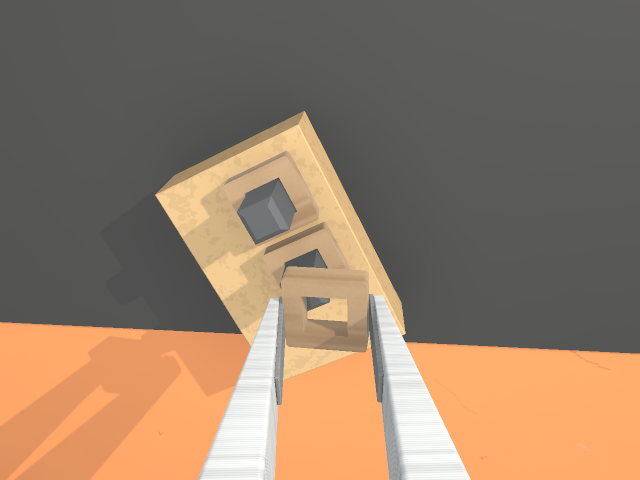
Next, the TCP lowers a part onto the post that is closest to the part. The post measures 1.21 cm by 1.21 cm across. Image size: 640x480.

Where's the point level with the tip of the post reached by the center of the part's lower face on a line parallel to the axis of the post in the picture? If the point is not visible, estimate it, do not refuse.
(330, 285)
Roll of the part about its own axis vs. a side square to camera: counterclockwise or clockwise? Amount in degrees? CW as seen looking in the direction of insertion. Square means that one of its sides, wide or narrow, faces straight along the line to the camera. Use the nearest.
Counterclockwise, 14 degrees
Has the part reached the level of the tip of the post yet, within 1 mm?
No
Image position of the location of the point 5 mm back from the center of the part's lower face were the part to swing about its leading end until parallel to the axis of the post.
(327, 310)
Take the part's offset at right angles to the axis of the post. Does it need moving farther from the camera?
Yes.
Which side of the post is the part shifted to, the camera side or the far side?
The camera side, 5.4 mm.
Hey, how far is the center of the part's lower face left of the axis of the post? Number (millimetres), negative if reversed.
-7.6
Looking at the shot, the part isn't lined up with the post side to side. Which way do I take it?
Left
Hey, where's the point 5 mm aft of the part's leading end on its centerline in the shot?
(325, 312)
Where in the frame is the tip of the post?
(304, 297)
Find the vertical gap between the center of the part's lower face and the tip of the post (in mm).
10.9 mm
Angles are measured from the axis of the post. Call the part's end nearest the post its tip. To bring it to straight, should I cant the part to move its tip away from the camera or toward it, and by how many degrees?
Tip away from the camera, 7°
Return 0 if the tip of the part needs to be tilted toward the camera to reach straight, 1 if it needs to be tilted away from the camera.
1
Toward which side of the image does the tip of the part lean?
Right
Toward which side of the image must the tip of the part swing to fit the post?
Left
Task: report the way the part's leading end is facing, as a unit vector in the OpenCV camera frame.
[0.16, -0.48, 0.86]
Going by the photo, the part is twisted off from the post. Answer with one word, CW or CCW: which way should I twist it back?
CCW
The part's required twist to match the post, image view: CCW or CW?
CCW
